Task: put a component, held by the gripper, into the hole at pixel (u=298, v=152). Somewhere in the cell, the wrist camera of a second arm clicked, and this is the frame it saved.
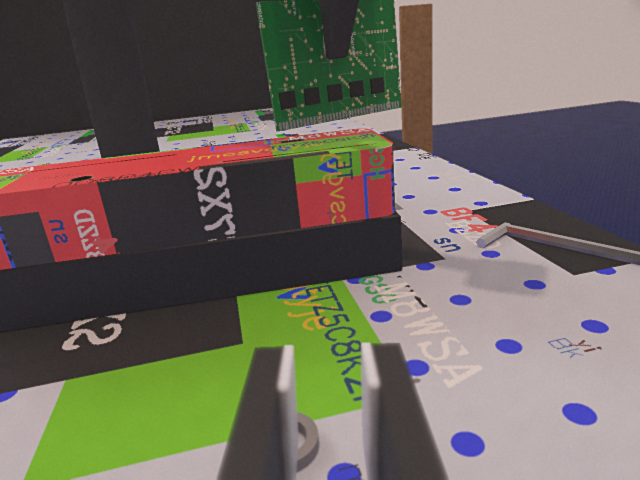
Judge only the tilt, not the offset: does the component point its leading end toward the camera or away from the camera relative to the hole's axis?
toward
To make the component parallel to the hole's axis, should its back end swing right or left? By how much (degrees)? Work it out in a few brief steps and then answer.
Leading end at [343, 118]
20 mm back along its center line: [339, 79]
If it were straight, that would be at [340, 79]
The difference has a component of 1.5 px left
At about 1.92 px/mm, that's 1.5 / 1.92 = 0.8 mm
Its back end leans asin(0.8 / 20) = 2° that way, so its leading end points right
=> right, 2°
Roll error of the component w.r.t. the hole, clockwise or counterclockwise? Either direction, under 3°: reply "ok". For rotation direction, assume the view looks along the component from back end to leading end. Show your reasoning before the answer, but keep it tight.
Across its leading end, its midline runs from [280, 131] to [398, 108]
Matched to the hole, that would run from [272, 129] to [412, 108]
So it's rolled about 23° counterclockwise
=> counterclockwise
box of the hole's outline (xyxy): [219, 143, 374, 162]
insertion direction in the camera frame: [0.09, 0.92, 0.38]
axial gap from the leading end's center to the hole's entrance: 11.9 mm
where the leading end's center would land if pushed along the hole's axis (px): [345, 140]
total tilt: 4°
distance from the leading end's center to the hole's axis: 32.0 mm
